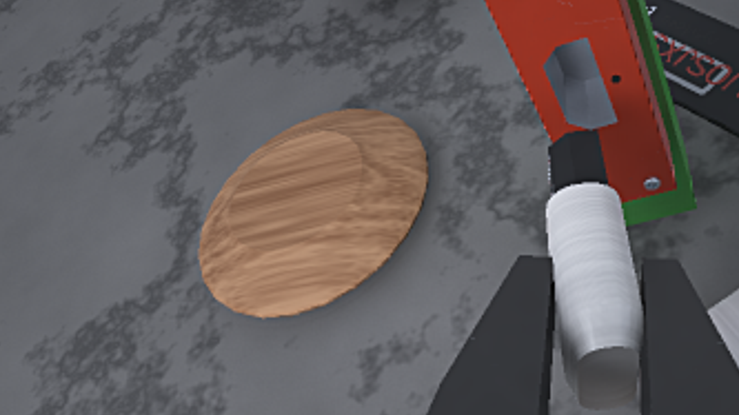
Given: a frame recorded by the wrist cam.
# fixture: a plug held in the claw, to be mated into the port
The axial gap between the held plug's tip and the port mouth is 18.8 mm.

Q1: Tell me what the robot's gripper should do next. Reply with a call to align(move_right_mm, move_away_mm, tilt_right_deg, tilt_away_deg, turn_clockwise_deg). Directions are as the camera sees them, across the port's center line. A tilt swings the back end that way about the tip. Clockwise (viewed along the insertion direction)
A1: align(3.1, -5.5, -3, 1, -17)
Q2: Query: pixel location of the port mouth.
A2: (579, 89)
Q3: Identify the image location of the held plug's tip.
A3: (573, 173)
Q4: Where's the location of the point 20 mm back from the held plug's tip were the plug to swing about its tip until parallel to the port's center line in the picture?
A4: (580, 249)
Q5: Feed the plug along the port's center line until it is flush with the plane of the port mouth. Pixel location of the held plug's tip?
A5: (567, 109)
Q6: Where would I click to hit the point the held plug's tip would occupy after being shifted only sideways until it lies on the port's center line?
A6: (586, 153)
